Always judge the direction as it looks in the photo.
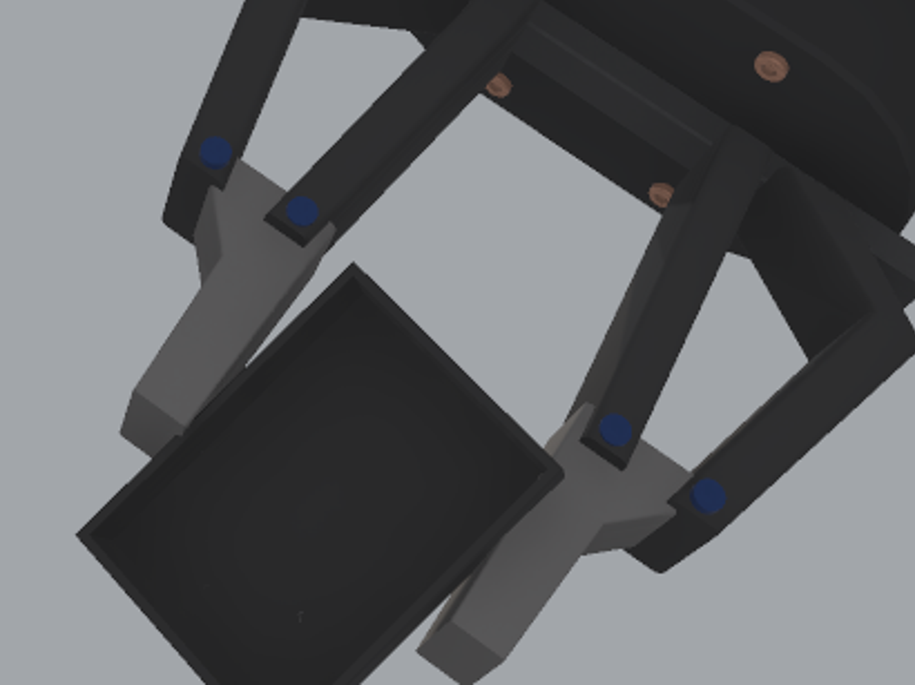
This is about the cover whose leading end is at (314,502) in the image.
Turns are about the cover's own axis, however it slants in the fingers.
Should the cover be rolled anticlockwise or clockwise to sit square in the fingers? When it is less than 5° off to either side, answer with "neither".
Anticlockwise

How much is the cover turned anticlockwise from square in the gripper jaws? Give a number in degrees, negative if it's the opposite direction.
-10.5
